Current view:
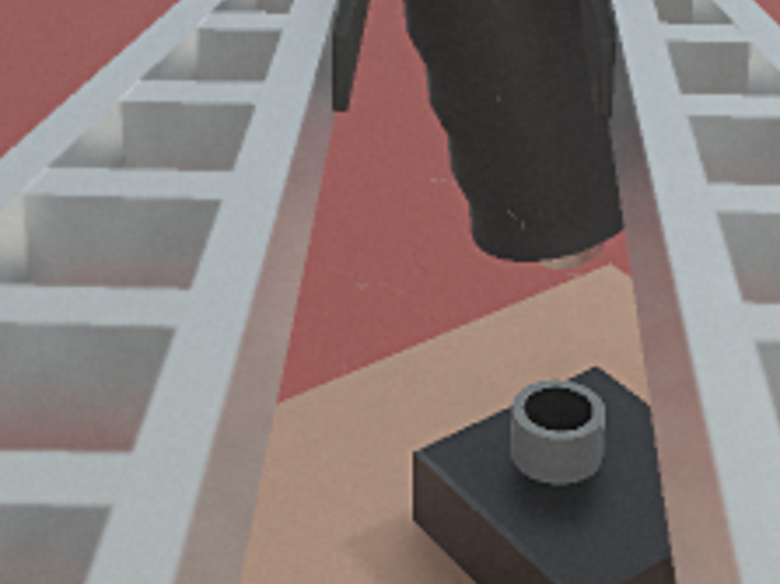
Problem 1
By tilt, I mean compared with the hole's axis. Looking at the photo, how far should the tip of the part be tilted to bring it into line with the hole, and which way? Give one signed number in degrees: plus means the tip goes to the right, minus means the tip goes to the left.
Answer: -17°
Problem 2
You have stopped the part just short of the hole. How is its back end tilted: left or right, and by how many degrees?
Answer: Left, 17°
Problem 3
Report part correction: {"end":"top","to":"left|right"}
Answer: {"end":"top","to":"right"}
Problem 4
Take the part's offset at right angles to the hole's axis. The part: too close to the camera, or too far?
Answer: Too close
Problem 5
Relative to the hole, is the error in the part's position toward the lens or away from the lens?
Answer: Toward the lens
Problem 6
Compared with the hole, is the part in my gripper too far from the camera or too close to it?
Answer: It's too close to the camera.
